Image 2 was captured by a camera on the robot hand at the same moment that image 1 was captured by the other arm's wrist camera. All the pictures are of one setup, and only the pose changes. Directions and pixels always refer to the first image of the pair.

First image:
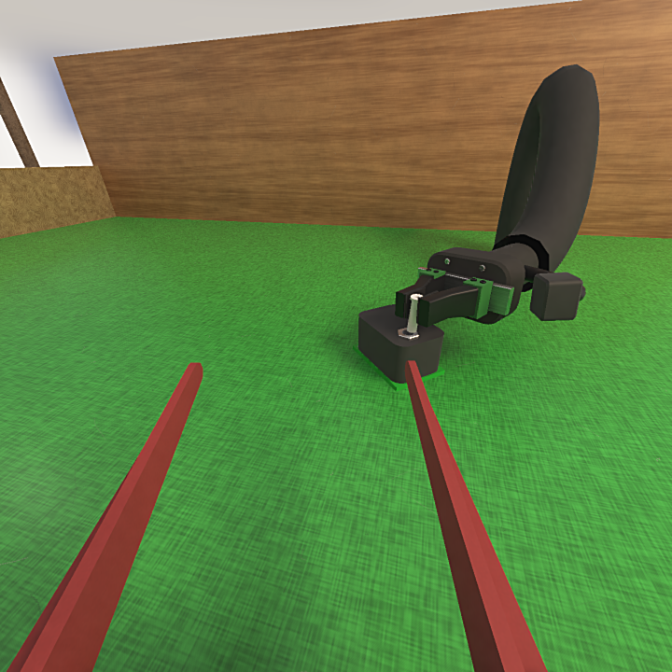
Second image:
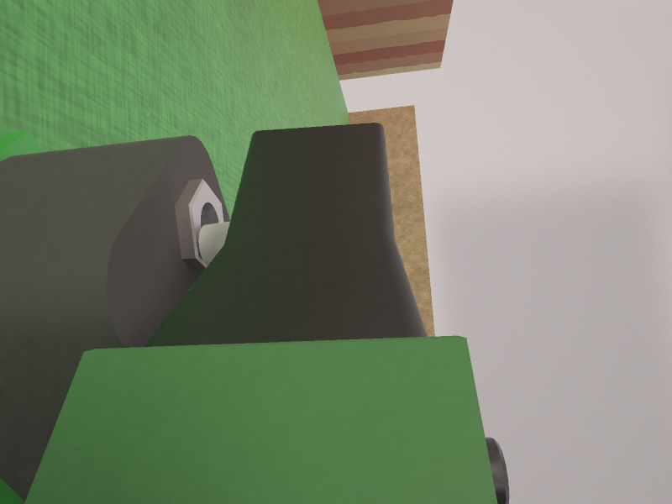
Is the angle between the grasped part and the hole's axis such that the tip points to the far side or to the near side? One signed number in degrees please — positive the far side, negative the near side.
2
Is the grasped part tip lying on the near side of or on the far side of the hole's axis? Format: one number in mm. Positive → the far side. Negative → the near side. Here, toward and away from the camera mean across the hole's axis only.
4
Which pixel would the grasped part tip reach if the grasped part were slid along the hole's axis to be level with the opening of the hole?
(411, 330)
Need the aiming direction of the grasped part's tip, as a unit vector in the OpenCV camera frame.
[-0.03, 0.83, 0.55]
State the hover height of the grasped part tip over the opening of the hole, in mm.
0 mm

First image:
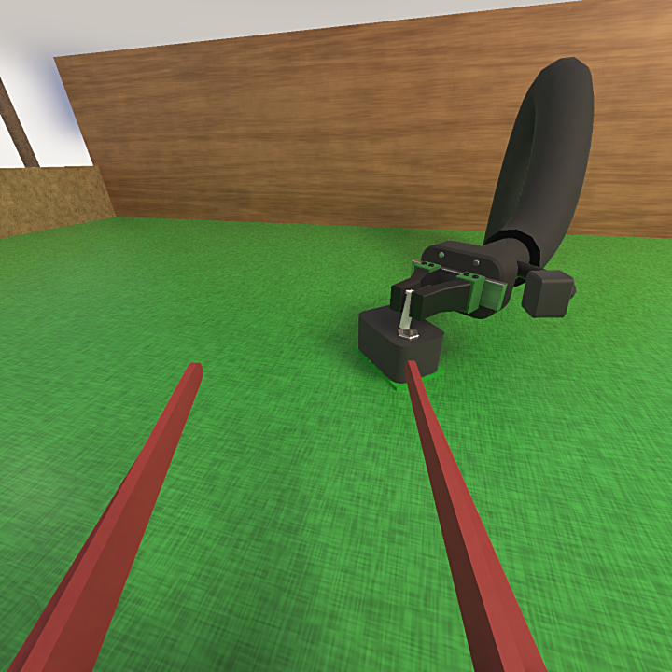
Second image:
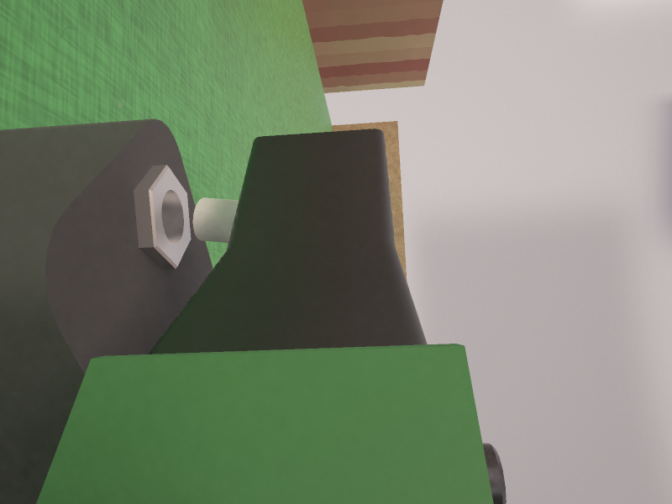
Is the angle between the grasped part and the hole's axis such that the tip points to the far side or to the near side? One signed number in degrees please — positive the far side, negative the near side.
-9
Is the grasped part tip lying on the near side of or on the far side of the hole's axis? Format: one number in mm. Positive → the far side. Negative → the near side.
0
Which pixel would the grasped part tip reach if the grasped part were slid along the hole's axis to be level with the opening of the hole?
(403, 332)
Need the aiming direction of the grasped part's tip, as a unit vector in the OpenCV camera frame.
[-0.14, 0.91, 0.40]
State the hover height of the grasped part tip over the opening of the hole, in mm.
4 mm

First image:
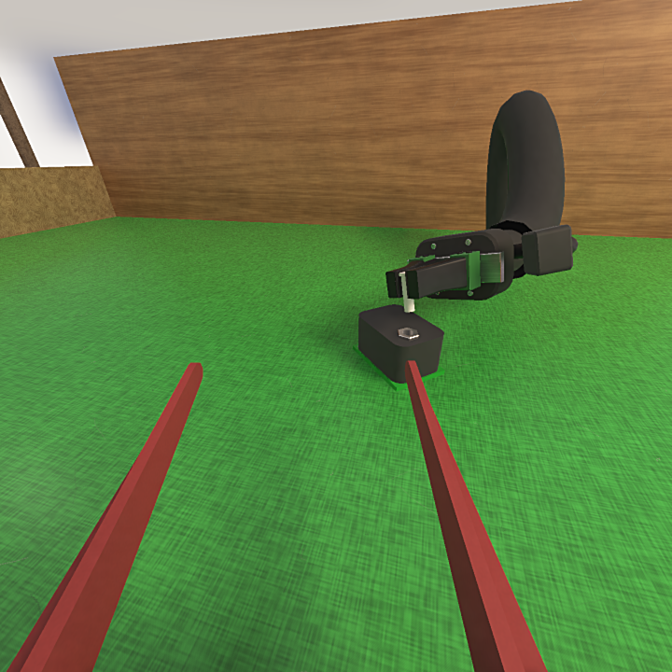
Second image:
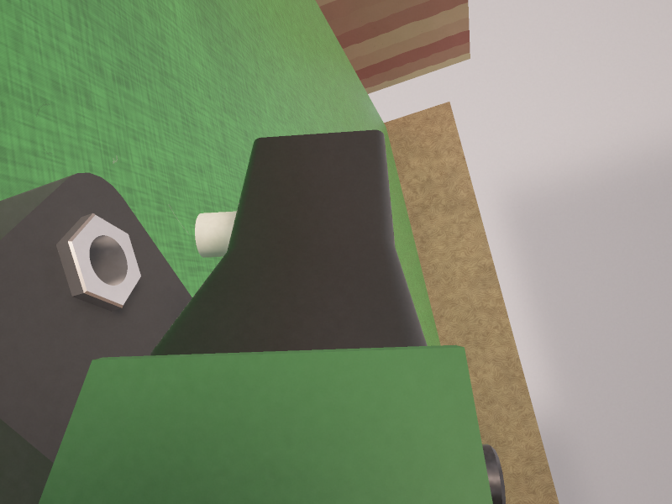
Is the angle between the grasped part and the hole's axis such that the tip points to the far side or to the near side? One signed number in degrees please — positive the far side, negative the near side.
-11
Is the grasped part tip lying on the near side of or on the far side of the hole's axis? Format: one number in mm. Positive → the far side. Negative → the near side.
0
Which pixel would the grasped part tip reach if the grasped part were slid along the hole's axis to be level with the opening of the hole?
(407, 332)
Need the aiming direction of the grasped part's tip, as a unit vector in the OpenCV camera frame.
[0.16, 0.94, 0.30]
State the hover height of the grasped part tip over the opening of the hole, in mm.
20 mm
